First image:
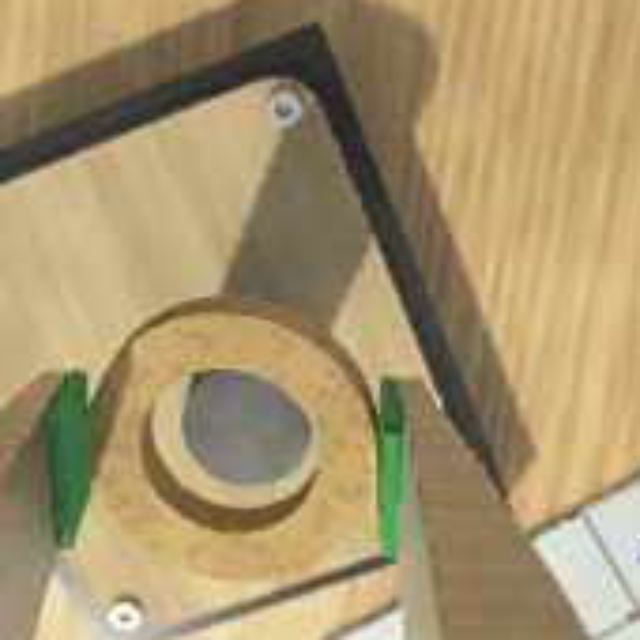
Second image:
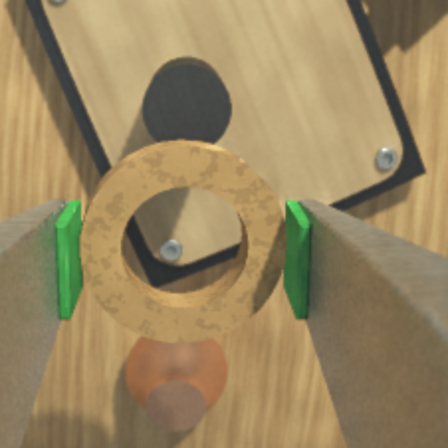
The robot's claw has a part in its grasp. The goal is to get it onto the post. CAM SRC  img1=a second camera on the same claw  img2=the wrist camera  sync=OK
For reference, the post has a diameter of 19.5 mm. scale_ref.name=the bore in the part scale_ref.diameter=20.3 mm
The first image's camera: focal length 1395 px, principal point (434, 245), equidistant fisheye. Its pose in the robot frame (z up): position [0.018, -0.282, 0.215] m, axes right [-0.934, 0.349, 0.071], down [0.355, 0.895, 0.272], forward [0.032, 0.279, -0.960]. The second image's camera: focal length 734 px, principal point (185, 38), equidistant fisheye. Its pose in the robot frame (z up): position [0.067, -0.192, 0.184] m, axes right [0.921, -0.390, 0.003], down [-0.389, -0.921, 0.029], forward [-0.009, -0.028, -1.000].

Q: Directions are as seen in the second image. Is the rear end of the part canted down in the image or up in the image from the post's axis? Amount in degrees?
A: up, 0.6°
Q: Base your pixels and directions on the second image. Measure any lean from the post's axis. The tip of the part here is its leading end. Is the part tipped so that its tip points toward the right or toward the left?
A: Its tip points toward the left.
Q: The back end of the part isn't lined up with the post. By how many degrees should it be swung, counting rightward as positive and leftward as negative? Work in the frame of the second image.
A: -5.6°
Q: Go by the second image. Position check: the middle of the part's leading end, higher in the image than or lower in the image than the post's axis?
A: lower
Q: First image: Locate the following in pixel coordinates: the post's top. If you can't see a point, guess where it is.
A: (247, 427)
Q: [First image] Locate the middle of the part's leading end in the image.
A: (237, 429)
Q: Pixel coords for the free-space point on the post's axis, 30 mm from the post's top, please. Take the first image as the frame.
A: (234, 520)
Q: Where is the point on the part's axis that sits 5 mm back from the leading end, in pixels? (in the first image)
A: (230, 447)
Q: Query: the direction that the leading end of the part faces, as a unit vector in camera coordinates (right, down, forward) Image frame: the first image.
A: [0.03, -0.28, 0.96]
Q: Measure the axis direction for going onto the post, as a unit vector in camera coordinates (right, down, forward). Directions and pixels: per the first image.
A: [-0.07, -0.27, 0.96]
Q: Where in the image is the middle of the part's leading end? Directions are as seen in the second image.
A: (181, 237)
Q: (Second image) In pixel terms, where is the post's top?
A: (186, 109)
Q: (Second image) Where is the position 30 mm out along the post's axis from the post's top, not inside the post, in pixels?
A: (187, 130)
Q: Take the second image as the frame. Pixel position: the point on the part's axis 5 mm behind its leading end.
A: (184, 245)
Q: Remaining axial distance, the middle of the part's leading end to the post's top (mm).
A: 39.3 mm
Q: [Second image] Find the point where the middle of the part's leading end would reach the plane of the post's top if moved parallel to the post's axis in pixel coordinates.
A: (181, 184)
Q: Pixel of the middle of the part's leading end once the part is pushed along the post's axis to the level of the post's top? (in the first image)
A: (254, 320)
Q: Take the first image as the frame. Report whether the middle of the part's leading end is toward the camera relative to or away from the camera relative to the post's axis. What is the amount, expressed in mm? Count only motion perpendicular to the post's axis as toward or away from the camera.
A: toward, 16.6 mm
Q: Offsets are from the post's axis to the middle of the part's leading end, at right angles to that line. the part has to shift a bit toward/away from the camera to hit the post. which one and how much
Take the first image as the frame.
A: away, 16.6 mm
